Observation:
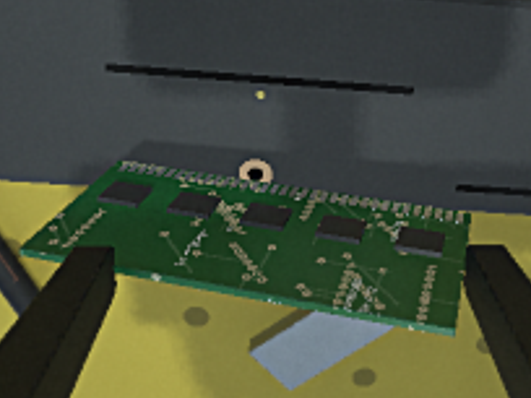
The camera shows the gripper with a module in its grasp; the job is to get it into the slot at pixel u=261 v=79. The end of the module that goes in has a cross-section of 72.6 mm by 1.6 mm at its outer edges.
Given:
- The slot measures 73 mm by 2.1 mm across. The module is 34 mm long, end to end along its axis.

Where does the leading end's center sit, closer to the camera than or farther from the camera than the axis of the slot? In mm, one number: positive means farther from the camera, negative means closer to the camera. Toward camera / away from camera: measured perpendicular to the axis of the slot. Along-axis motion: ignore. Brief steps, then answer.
Leading end at (286,188), slot at (261,79)
Gap along the axis ≈ 35.7 mm
Pushed straight in, it lands at (289,110)
Its miss has a component of 28.7 px farther from the camera
Scale that way ≈ 3.79 px/mm
Offset = 28.7 / 3.79 = 7.6 mm
Answer: 7.6
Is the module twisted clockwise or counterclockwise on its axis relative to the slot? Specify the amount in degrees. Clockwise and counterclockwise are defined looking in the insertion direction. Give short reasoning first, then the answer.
Across its leading end, its midline runs from (126,164) to (463,215)
Matched to the slot, that would run from (125,153) to (461,226)
So it's rolled about 4° counterclockwise
Answer: counterclockwise, 4°
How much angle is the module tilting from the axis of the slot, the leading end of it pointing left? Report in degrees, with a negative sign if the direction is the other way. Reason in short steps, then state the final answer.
Leading end at (286,188)
30 mm back along its center line: (231,276)
If it were straight, that would be at (282,286)
The difference has a component of 51.6 px left
At about 6.22 px/mm, that's 51.6 / 6.22 = 8.3 mm
Its rear end leans asin(8.3 / 30) = 16° that way, so its leading end points right
Answer: -16
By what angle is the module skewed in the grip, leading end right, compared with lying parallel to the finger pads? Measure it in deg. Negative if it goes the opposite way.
17
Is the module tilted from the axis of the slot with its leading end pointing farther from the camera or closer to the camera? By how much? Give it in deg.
farther, 1°
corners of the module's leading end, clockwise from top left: (126,160), (463,211), (462,218), (126,167)
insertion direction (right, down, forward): [-0.03, -0.41, 0.91]
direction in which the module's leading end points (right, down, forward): [0.24, -0.36, 0.90]
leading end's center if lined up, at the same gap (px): (251,152)
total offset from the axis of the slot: 10.5 mm
